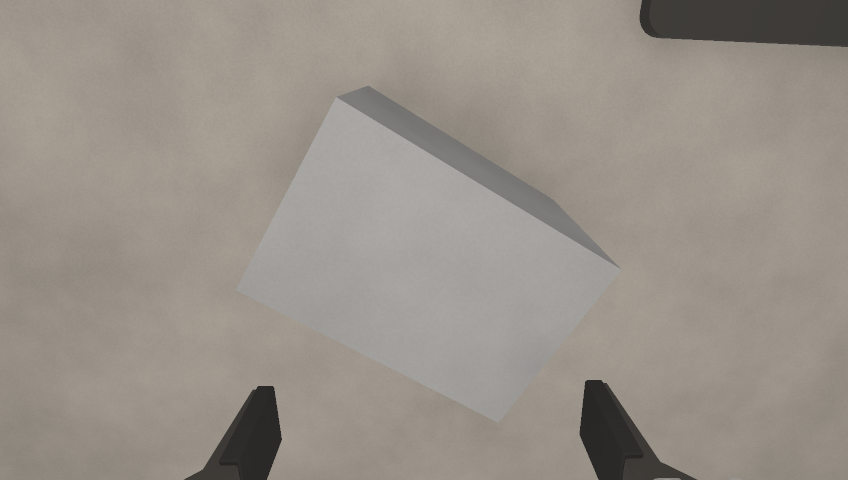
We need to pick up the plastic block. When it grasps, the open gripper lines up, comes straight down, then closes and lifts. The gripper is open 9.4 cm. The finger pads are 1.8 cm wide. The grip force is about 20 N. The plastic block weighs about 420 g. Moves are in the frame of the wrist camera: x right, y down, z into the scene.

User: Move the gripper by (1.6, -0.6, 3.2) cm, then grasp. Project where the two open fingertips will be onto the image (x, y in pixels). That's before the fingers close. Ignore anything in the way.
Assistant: (346, 366) and (597, 361)

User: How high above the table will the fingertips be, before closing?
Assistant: 5.2 cm

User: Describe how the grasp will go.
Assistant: It slips out as the fingers close.
